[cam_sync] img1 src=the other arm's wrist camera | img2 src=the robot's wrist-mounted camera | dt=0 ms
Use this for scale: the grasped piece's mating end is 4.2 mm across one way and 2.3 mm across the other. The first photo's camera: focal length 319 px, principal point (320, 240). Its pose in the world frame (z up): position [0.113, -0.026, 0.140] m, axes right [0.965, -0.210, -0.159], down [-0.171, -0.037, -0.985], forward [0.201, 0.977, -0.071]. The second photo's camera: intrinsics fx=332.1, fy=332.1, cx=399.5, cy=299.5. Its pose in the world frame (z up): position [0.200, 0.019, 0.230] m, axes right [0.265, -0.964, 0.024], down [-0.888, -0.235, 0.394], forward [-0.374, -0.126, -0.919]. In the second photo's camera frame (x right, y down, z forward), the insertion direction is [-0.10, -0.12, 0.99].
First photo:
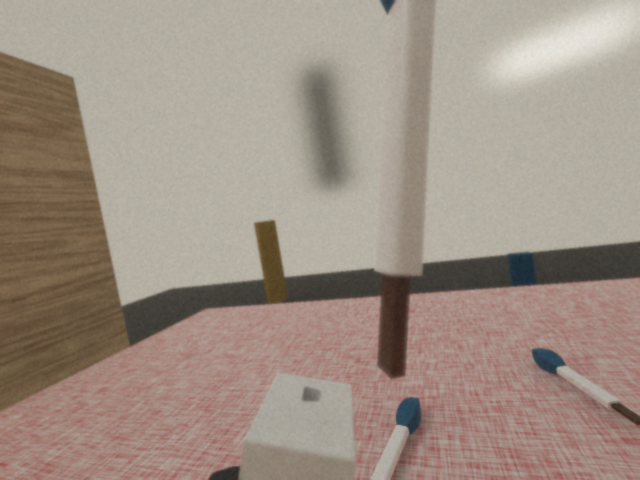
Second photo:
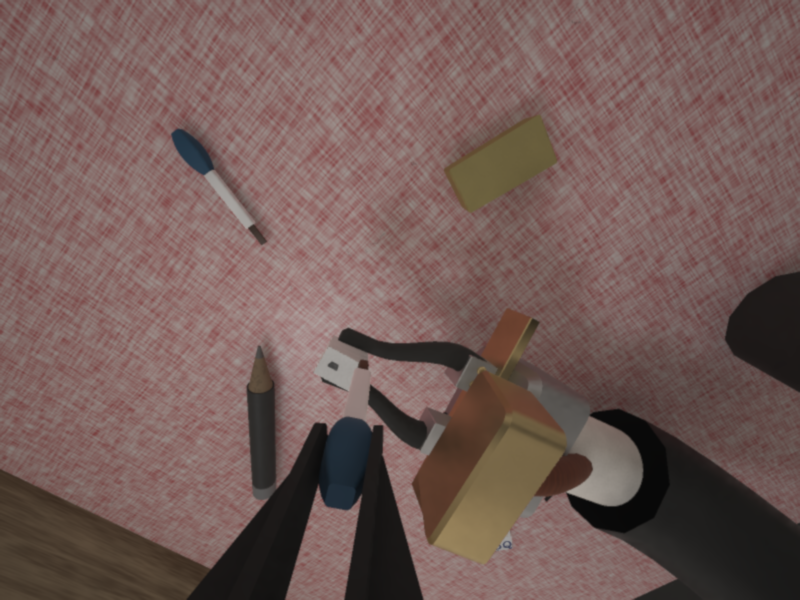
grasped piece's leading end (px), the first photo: (391, 371)
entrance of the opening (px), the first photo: (311, 394)
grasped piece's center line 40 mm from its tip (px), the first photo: (408, 52)
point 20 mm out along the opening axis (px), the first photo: (328, 266)
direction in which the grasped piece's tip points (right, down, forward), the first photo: [-0.06, 1.00, -0.02]
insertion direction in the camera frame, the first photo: [-0.13, 0.99, 0.01]
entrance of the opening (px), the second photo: (333, 365)
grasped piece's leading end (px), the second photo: (364, 362)
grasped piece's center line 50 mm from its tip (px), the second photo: (351, 435)
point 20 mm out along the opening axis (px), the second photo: (328, 383)
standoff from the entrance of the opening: 8.9 mm
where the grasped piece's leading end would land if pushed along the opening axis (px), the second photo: (364, 356)
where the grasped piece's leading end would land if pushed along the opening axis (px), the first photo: (382, 442)
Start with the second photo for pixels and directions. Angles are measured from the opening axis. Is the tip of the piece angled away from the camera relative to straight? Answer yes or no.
no
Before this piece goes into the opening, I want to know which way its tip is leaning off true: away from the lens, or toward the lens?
Toward the lens
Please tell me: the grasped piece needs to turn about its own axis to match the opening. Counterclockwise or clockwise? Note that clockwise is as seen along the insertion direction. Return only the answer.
clockwise
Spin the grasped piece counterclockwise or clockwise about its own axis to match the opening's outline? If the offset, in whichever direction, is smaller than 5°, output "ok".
clockwise
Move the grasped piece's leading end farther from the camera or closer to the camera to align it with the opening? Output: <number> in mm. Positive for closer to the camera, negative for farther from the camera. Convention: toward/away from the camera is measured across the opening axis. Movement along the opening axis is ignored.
-6.1
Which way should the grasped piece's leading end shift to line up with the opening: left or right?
left
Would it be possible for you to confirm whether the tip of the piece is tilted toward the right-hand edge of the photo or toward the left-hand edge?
It is tilted toward the right-hand edge.
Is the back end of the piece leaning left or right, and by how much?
Left, 2.7°
